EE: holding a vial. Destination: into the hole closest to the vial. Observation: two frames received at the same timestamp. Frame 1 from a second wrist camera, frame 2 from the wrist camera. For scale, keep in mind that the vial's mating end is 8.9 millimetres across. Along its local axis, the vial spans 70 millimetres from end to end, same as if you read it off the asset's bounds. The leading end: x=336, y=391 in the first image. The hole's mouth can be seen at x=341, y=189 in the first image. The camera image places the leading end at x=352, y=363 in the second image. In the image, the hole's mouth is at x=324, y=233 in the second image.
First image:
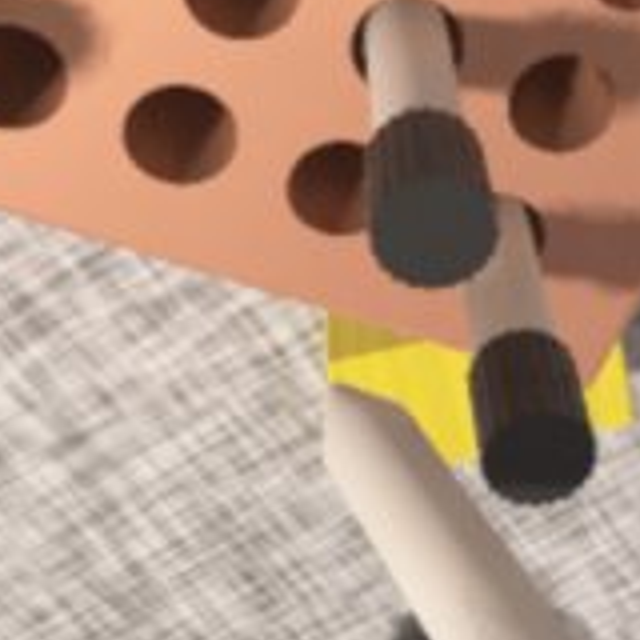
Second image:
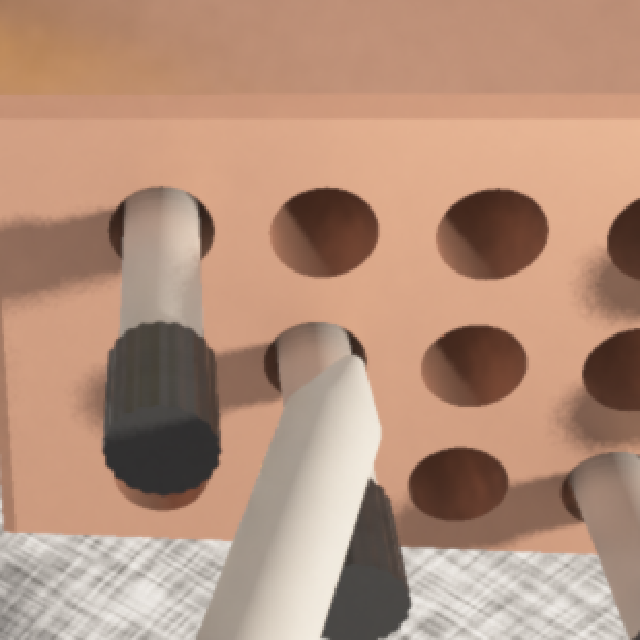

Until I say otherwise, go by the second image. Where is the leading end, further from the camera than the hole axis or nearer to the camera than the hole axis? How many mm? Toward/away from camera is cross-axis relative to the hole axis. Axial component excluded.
Nearer, 4.7 mm
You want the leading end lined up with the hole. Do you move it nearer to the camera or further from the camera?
Further
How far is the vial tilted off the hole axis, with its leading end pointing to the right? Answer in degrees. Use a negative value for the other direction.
21
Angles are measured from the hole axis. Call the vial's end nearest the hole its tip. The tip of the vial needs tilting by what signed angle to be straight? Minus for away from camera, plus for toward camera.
-4°
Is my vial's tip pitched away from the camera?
No.
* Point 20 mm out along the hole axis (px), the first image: x=345, y=288
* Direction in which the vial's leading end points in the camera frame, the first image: [-0.48, -0.39, 0.79]
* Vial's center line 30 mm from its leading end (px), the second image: x=264, y=618
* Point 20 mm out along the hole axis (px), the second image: x=343, y=336
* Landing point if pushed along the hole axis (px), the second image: x=320, y=199
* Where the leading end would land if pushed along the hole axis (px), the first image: x=332, y=224
